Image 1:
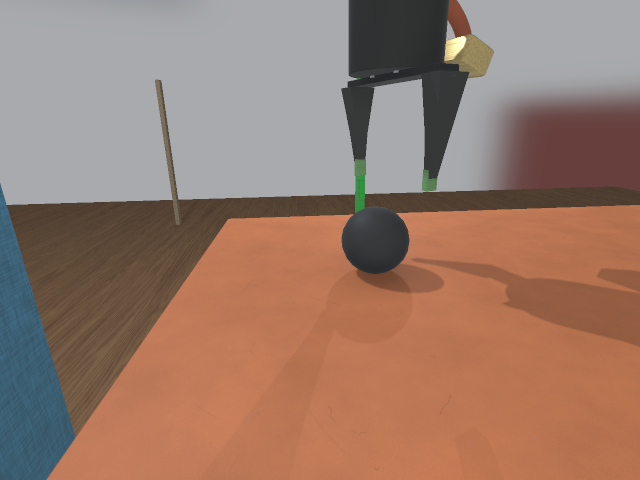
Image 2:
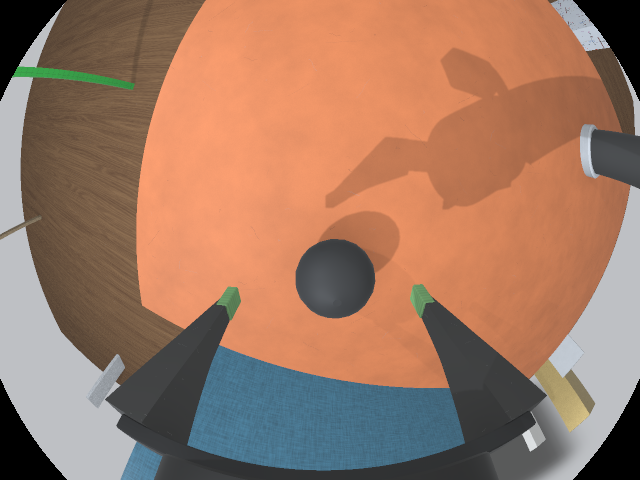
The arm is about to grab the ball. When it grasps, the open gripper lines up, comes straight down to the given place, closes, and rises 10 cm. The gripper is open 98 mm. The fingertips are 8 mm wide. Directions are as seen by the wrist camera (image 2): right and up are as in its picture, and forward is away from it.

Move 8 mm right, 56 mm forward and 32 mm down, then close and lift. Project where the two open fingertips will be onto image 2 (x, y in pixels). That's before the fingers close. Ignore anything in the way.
[274, 315] and [390, 313]

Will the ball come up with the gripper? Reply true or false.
false

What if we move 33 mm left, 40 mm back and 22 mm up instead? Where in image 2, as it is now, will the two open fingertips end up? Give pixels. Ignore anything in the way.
[145, 260] and [374, 262]

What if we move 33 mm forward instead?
[255, 283] and [392, 281]

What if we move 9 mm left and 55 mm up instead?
[225, 198] and [397, 194]

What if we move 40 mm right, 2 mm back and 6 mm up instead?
[307, 286] and [466, 277]
